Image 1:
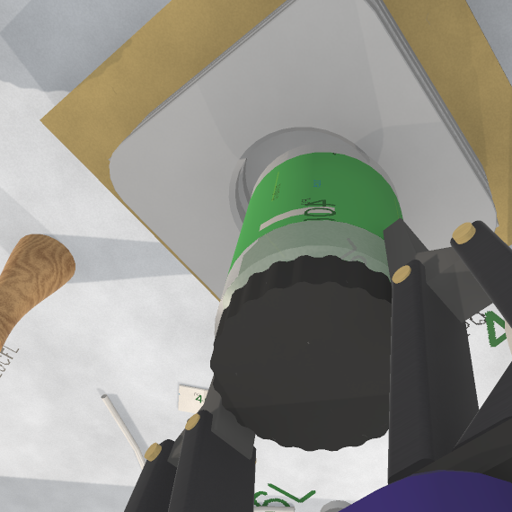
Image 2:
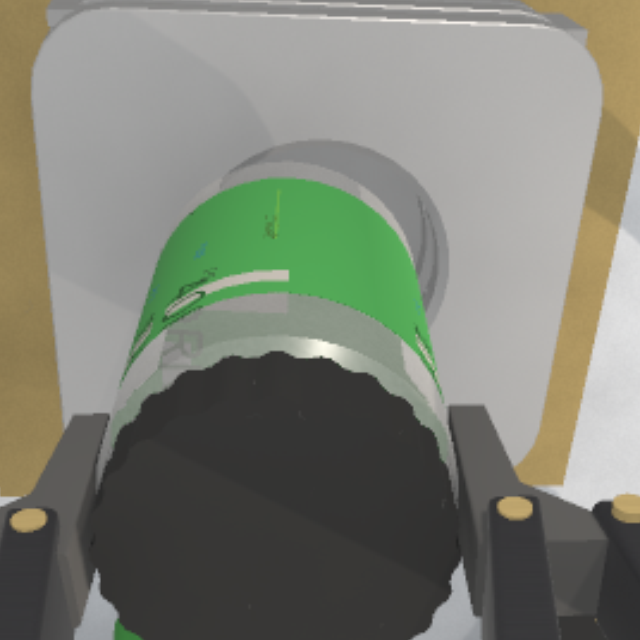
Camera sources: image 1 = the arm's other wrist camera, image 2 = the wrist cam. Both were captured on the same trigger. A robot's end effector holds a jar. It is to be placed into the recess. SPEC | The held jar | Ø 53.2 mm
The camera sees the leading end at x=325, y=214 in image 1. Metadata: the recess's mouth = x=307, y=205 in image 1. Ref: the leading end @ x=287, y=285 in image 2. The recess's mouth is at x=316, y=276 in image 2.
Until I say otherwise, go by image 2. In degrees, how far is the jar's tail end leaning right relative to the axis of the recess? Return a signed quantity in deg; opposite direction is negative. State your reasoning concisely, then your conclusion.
Leading end at x=287, y=285
50 mm back along its center line: x=282, y=407
If it were straight, that would be at x=311, y=406
The difference has a component of 28.8 px left
At about 5.93 px/mm, that's 28.8 / 5.93 = 4.9 mm
Its tail end leans asin(4.9 / 50) = 6° that way, so its leading end points right
Final answer: -6
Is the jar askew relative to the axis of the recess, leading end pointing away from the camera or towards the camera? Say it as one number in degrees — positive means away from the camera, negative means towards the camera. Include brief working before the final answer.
Leading end at x=287, y=285
50 mm back along its center line: x=282, y=407
If it were straight, that would be at x=311, y=406
The difference has a component of 5.1 px towards the camera
At about 5.13 px/mm, that's 5.1 / 5.13 = 1.0 mm
Its tail end leans asin(1.0 / 50) = 1° that way, so its leading end points away from the camera
Final answer: 1
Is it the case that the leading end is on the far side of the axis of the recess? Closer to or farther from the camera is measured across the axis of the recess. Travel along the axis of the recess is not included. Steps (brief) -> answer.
Image 2: leading end at x=287, y=285, recess at x=316, y=276
Image 1: leading end at x=325, y=214, recess at x=307, y=205
Let g be the gap along the axis, d the offset away from image 2's camera, and s the offset to the right in image 2
s ≈ -6.5 mm
In image 2 it looks 0.3 mm out along the axis: 0.41 g + 0.91 d + 0.03 s = 0.3
In image 1 it looks 1.6 mm out along the axis: 0.46 g - 0.37 d + 0.8 s = 1.6
Solving: g = 11.2 mm, d = -4.5 mm
Final answer: No
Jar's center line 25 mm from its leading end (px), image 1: x=324, y=246
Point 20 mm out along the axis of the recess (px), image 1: x=301, y=231
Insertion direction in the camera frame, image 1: [0.06, -0.61, 0.79]
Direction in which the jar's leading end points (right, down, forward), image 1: [-0.02, -0.56, 0.83]
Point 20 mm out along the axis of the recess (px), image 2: x=326, y=315
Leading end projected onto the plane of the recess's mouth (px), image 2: x=282, y=264
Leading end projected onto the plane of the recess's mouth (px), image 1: x=327, y=200
